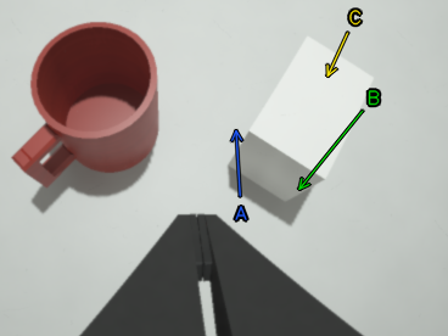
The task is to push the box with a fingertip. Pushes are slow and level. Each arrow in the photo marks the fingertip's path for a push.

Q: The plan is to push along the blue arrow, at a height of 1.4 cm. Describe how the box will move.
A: It slides, and turns clockwise by about 20° (seen from above).
